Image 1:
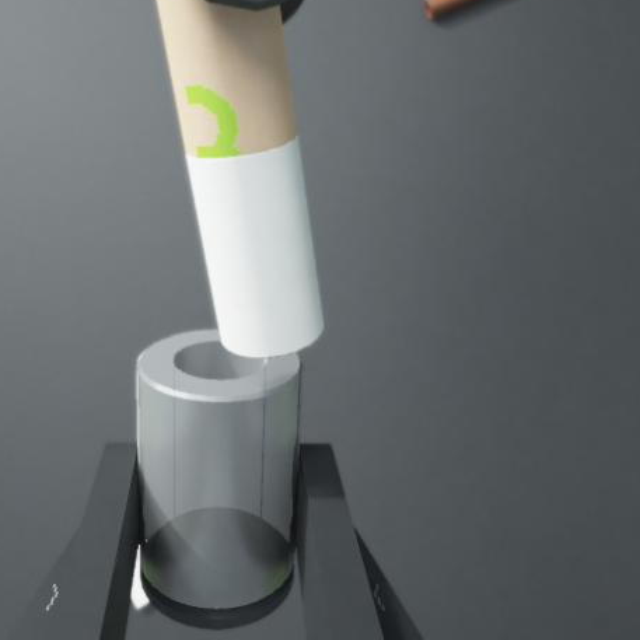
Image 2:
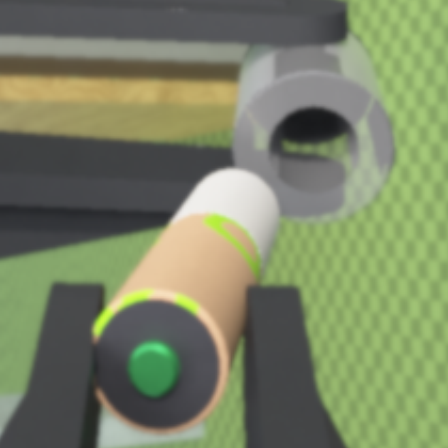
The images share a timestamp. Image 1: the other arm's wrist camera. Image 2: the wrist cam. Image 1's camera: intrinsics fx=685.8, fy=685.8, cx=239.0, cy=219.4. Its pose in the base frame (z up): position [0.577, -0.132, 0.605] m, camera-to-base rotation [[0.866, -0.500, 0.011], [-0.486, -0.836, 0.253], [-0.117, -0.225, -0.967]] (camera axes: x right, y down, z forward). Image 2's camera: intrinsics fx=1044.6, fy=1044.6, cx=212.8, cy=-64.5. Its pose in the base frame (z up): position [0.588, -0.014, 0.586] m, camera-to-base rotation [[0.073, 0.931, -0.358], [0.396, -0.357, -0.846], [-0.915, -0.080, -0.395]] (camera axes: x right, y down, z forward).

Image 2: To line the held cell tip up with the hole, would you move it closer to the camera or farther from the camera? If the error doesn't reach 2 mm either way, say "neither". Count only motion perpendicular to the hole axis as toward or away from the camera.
Closer
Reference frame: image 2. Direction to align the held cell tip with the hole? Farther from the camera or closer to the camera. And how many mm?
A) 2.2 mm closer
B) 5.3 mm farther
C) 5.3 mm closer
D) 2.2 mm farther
C
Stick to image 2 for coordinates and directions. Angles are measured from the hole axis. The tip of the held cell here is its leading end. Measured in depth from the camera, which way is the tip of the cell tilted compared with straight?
Away from the camera
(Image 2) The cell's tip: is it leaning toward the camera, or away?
away
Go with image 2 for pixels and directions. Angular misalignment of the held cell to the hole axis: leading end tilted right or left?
Right
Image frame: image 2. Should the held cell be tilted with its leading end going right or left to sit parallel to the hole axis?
Left
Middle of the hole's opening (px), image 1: (220, 359)
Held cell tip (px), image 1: (272, 333)
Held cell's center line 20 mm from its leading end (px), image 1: (241, 143)
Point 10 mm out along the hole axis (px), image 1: (221, 277)
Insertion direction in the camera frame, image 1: [-0.02, 0.98, 0.22]
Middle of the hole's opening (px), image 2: (313, 149)
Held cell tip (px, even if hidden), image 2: (234, 215)
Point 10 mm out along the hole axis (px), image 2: (317, 183)
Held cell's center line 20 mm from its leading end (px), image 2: (207, 266)
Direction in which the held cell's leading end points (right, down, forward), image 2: [0.15, 0.02, 0.99]
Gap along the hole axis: 7.0 mm
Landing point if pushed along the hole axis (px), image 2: (236, 190)
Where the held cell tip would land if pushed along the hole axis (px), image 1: (270, 396)
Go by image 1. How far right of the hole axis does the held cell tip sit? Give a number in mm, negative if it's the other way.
5.7
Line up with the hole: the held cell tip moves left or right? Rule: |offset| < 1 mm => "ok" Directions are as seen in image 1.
Left
